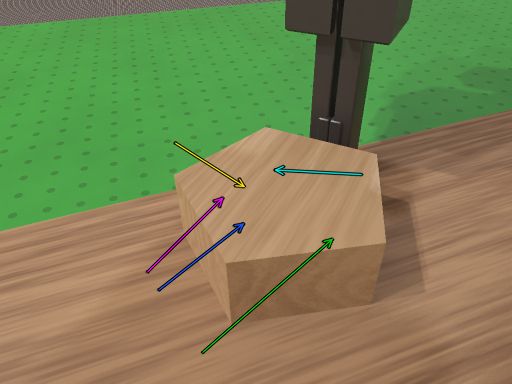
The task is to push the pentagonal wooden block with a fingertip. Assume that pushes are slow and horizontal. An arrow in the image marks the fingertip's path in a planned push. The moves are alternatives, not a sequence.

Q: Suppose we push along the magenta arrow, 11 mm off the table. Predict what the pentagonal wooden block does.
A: It slides, and turns clockwise by about 35° (seen from above).

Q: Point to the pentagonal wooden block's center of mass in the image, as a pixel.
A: [283, 216]

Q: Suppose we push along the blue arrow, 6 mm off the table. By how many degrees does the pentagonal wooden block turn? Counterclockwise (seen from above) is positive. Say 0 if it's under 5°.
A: -21
